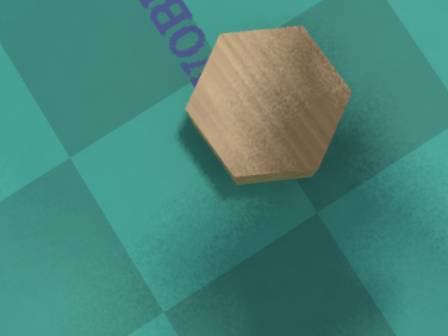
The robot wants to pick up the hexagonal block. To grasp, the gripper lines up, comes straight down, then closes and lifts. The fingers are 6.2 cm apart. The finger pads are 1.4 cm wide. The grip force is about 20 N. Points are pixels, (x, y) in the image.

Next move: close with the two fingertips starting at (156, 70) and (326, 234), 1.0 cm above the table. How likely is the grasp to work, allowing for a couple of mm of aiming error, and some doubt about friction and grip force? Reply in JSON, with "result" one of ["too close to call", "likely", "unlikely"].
{"result": "too close to call"}
